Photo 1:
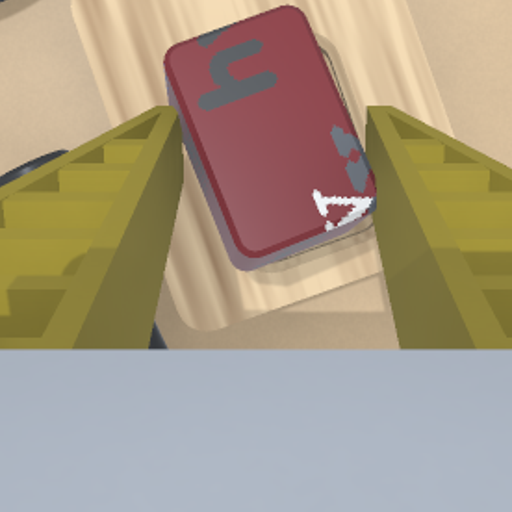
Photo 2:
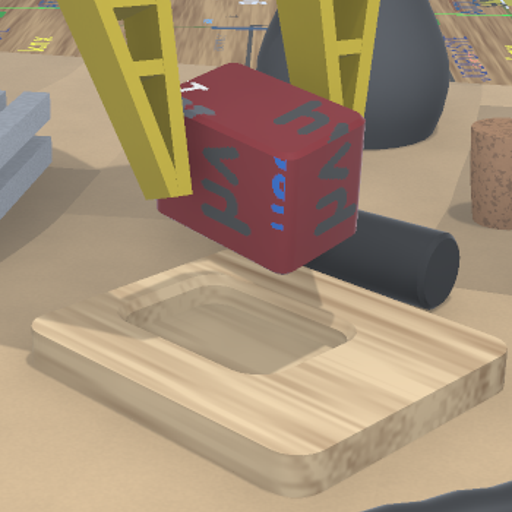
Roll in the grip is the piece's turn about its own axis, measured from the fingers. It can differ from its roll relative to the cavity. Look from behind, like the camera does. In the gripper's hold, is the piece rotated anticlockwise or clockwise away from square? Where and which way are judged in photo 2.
It's rotated anticlockwise by 22 degrees.

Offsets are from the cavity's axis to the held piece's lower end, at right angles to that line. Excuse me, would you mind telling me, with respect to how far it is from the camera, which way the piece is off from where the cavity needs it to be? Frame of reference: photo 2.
Too far from the camera

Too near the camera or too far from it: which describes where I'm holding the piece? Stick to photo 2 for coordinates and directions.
Too far from it.

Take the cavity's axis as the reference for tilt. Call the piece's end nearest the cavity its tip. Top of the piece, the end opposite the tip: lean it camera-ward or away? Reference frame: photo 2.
Away

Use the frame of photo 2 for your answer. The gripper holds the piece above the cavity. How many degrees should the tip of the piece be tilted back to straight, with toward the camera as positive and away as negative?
+12°

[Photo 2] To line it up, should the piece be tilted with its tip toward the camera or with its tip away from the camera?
Tilt it 12° with its tip toward the camera.

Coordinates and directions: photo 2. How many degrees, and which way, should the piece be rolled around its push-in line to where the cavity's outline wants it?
2° clockwise.

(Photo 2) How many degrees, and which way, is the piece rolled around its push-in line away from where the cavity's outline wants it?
2° counterclockwise.

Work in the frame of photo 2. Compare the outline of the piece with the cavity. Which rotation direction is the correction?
Clockwise

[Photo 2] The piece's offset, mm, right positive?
4 mm

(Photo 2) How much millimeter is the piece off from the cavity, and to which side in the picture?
4 mm to the right
